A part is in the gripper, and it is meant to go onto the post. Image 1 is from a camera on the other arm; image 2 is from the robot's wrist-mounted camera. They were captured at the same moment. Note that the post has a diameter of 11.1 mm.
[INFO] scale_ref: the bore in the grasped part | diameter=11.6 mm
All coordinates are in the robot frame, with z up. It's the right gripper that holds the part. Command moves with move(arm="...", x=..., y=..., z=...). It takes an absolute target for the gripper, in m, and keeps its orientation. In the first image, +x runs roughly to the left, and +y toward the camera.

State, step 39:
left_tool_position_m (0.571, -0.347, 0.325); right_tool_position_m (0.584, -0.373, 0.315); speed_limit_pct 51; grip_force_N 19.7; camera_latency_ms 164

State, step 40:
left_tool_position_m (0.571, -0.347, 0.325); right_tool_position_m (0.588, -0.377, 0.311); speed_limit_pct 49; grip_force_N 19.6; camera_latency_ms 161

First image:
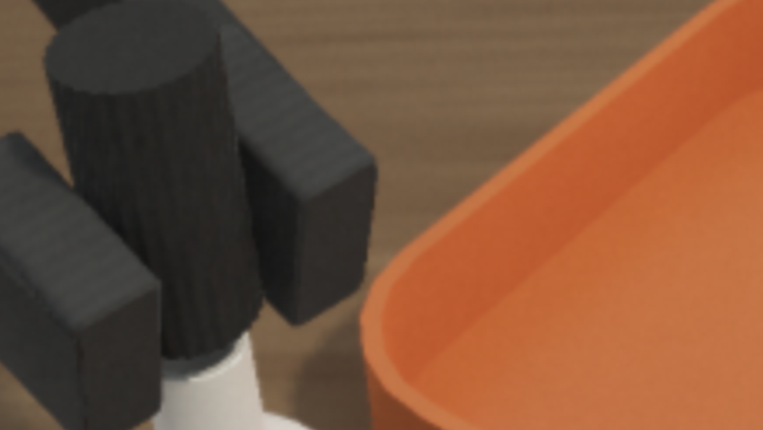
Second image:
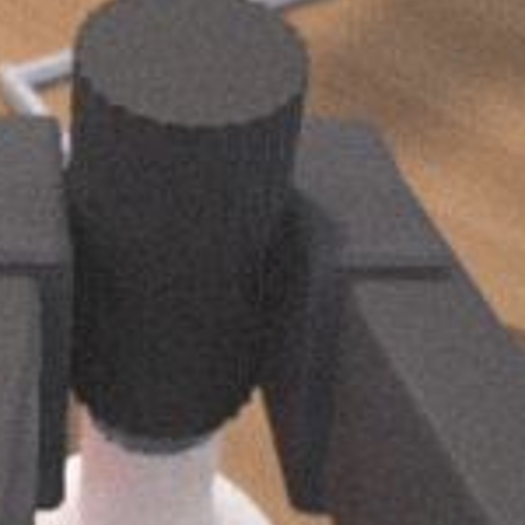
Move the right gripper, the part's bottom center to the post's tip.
move(arm="right", x=0.588, y=-0.377, z=0.306)
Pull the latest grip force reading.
19.6 N
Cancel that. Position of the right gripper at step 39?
(0.584, -0.373, 0.315)
